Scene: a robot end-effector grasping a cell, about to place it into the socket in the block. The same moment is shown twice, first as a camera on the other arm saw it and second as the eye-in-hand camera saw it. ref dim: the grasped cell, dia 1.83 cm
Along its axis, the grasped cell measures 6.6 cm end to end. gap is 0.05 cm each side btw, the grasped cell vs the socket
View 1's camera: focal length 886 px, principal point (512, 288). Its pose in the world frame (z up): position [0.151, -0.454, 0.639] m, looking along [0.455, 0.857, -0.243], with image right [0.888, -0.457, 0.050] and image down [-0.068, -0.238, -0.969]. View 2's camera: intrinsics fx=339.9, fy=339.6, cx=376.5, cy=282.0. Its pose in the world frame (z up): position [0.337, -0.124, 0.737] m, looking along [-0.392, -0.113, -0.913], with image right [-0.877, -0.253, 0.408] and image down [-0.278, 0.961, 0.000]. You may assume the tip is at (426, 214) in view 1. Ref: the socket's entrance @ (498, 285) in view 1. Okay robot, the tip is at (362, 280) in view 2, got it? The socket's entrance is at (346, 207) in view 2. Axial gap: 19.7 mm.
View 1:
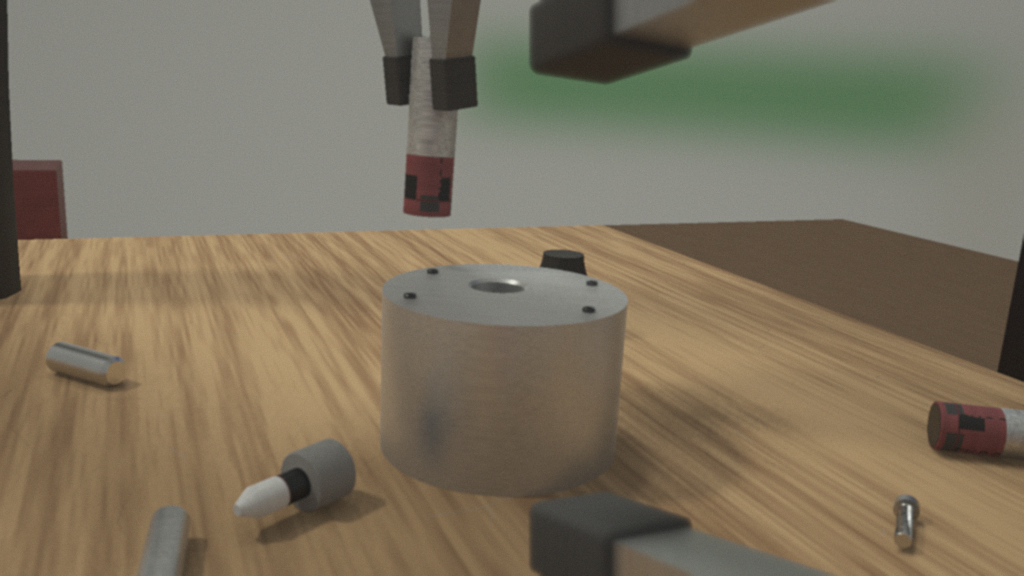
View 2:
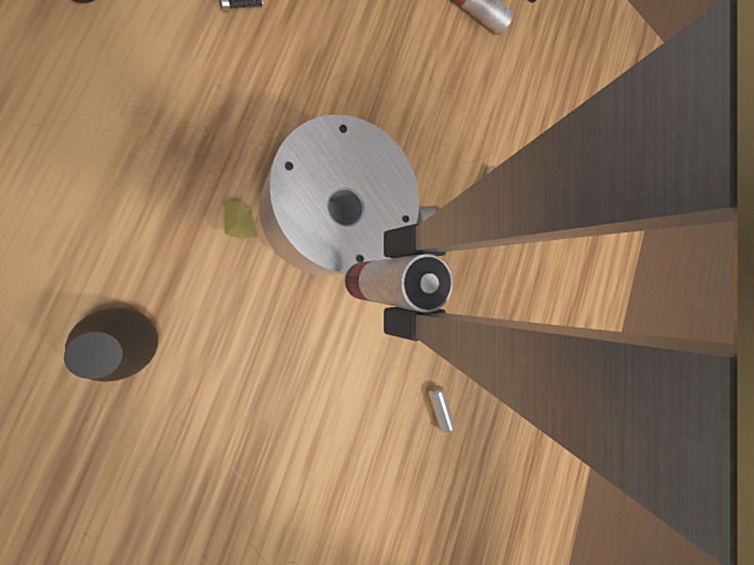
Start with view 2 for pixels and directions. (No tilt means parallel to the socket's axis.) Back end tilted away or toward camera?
toward
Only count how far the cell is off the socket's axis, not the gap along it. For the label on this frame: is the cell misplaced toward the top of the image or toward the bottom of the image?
Bottom
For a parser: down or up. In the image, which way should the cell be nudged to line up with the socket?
up
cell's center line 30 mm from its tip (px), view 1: (431, 135)
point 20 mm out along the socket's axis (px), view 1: (500, 230)
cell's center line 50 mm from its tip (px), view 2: (407, 282)
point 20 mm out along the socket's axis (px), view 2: (359, 198)
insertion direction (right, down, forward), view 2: [-0.41, 0.00, 0.91]
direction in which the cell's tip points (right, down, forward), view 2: [-0.35, -0.02, 0.94]
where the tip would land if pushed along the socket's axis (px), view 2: (349, 280)
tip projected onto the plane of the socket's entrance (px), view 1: (425, 264)
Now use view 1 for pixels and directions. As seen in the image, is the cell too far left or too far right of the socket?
Too far left
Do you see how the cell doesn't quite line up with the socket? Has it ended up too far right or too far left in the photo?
It's ended up too far left.
